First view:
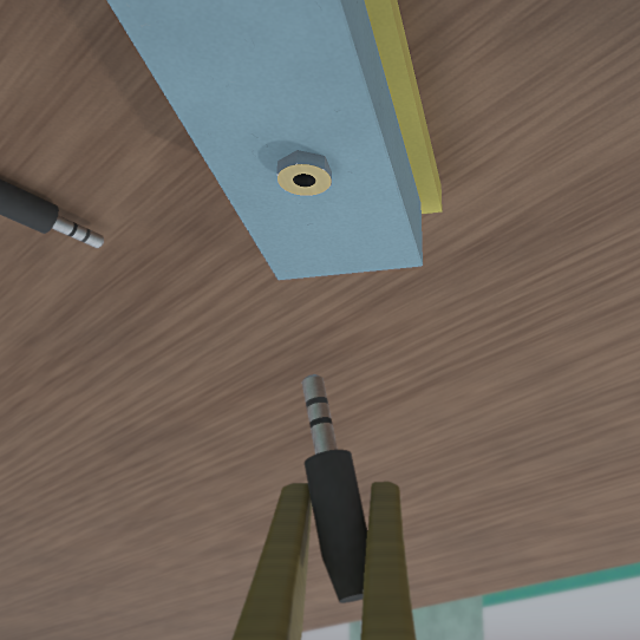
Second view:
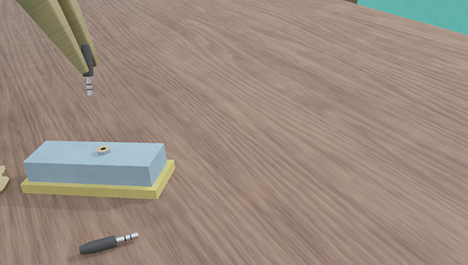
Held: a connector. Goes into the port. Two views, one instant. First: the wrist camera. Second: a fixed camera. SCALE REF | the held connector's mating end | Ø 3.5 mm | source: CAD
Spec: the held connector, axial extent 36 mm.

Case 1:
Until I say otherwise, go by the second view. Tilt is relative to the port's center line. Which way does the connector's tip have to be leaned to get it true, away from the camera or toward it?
Away
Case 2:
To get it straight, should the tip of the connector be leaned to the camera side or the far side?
Lean it 9.1° to the far side.
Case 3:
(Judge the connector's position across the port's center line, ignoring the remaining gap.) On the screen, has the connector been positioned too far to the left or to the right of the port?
It has been positioned too far to the left.
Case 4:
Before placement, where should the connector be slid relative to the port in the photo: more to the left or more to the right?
It should be slid more to the right.
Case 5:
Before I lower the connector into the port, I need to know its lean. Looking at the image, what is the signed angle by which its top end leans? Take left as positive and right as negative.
-7.2°
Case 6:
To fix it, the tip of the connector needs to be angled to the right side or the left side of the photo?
It needs to be angled to the right side.
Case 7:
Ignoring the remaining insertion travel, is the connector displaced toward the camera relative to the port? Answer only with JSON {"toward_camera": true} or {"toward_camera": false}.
{"toward_camera": false}
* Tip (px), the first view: (312, 377)
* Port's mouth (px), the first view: (304, 180)
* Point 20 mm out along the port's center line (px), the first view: (301, 275)
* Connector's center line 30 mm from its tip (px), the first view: (347, 559)
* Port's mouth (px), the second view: (103, 148)
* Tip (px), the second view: (90, 95)
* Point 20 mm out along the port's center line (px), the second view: (97, 124)
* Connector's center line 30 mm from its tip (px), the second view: (86, 52)
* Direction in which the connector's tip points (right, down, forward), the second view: [0.01, 0.96, 0.28]
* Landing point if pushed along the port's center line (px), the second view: (101, 146)
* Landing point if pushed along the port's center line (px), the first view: (317, 169)
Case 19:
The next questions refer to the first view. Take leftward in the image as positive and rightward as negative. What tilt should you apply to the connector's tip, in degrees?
-11.5°
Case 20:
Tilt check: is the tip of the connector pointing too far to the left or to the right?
left
